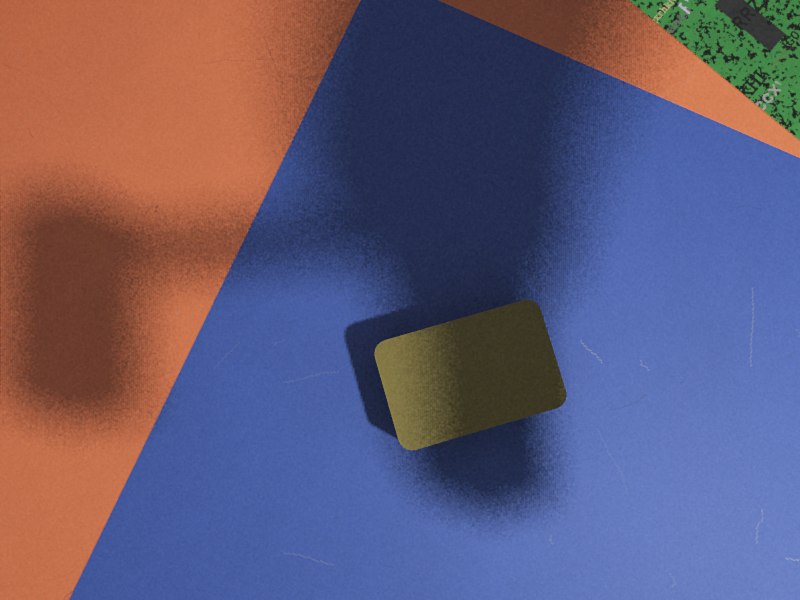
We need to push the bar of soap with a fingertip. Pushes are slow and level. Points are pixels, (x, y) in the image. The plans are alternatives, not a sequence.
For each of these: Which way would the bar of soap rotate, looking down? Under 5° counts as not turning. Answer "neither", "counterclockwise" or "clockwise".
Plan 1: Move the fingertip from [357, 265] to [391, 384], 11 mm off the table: counterclockwise
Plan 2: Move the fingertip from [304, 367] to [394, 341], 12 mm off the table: clockwise
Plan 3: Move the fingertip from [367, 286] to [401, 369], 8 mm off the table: counterclockwise
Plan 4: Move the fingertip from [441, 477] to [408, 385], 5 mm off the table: clockwise
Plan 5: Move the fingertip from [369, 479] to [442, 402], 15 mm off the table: neither
